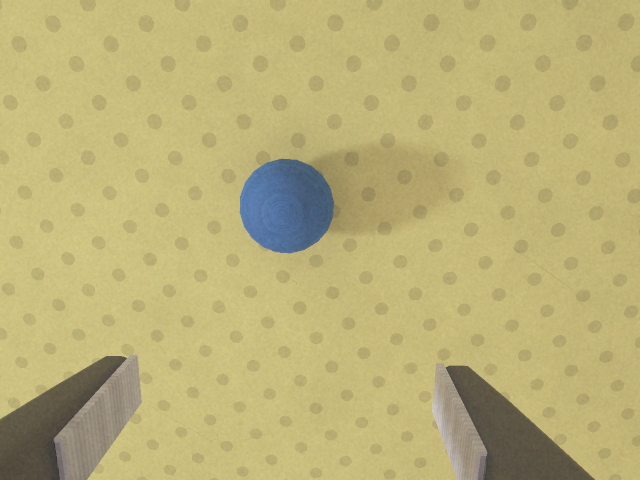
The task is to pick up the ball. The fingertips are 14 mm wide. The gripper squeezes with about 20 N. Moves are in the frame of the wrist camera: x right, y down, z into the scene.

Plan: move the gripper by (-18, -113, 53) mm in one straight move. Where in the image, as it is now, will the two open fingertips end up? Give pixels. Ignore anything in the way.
(150, 42) and (349, 44)

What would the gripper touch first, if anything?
Nothing
